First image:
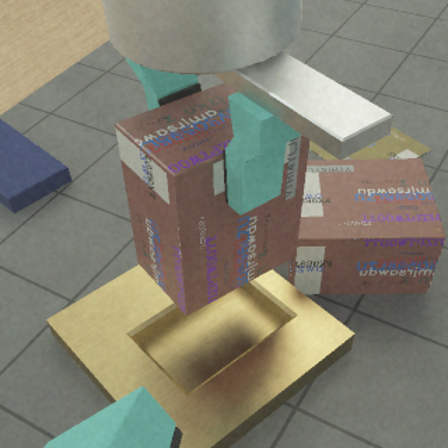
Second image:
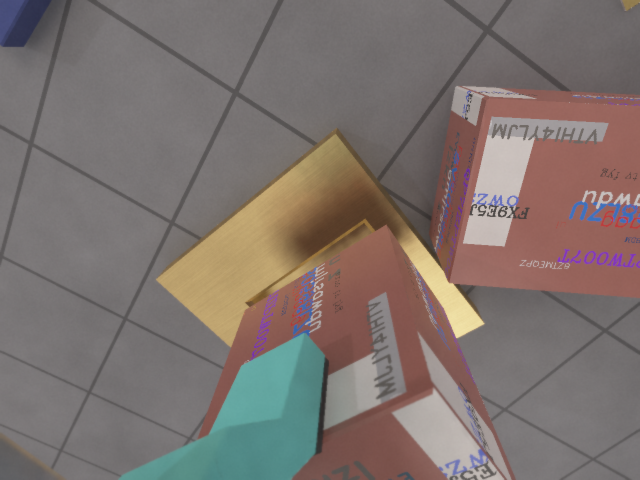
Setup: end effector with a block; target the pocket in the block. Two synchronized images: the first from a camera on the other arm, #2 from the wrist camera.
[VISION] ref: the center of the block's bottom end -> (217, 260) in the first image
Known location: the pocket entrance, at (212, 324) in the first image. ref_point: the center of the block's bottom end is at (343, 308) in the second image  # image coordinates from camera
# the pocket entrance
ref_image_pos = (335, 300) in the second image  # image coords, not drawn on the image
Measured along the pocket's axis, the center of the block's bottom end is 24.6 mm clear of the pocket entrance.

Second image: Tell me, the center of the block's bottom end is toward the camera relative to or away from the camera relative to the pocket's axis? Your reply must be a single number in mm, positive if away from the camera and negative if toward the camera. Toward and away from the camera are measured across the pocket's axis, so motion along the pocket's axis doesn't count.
-14.2
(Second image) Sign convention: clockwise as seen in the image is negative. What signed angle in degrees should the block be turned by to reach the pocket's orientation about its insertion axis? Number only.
4
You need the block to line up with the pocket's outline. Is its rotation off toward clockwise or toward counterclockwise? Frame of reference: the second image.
It's off toward clockwise.
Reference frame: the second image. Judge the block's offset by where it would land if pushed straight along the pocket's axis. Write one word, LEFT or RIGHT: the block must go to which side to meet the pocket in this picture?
LEFT
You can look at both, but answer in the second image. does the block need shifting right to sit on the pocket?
no
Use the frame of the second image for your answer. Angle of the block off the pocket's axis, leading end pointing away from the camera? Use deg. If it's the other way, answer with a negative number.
1
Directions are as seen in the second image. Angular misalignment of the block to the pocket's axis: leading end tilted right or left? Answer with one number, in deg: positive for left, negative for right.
2
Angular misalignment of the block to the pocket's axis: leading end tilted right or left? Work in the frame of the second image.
left
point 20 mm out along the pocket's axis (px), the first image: (209, 293)
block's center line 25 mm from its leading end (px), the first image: (216, 213)
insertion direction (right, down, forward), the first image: [0.04, 0.62, 0.78]
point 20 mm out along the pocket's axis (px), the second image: (332, 332)
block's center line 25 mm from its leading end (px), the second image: (344, 360)
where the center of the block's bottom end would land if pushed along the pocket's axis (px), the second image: (344, 270)
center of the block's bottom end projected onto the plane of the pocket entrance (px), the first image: (220, 299)
